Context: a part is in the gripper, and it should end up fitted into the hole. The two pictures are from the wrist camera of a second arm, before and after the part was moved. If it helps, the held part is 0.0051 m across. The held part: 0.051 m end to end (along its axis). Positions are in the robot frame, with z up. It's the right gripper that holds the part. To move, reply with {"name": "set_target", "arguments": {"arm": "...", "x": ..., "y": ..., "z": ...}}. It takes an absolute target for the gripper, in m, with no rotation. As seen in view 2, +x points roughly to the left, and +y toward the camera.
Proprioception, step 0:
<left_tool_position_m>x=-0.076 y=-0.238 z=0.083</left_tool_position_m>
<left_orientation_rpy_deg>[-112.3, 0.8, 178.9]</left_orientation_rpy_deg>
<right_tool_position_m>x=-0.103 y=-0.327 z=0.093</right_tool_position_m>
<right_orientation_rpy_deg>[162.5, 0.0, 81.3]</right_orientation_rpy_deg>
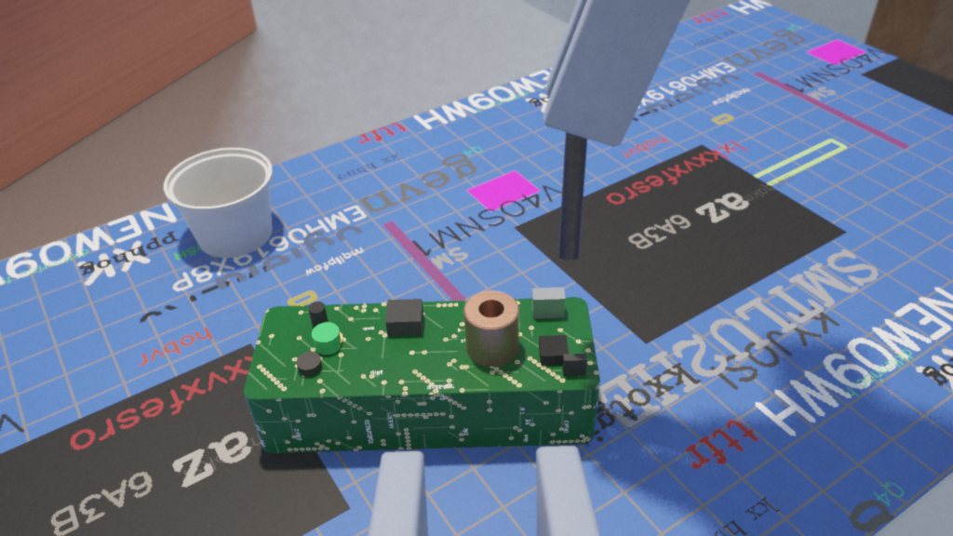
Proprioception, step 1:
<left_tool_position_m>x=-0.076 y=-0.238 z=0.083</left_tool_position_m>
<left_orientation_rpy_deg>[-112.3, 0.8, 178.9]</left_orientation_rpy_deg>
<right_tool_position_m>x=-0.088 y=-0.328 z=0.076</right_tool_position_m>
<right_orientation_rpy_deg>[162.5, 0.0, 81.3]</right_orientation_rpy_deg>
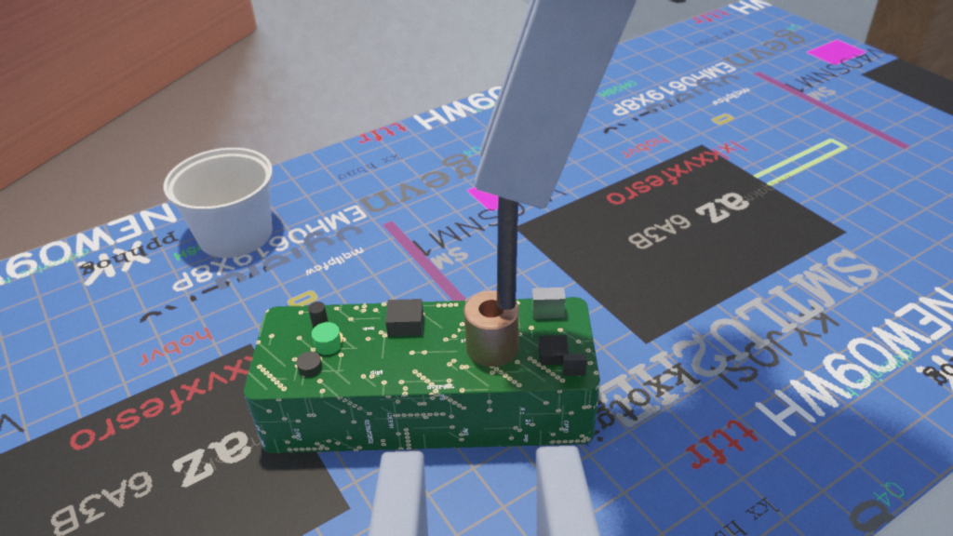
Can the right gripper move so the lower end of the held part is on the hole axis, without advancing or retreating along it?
{"name": "set_target", "arguments": {"arm": "right", "x": -0.084, "y": -0.330, "z": 0.076}}
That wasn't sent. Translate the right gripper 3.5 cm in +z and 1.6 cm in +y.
{"name": "set_target", "arguments": {"arm": "right", "x": -0.088, "y": -0.312, "z": 0.111}}
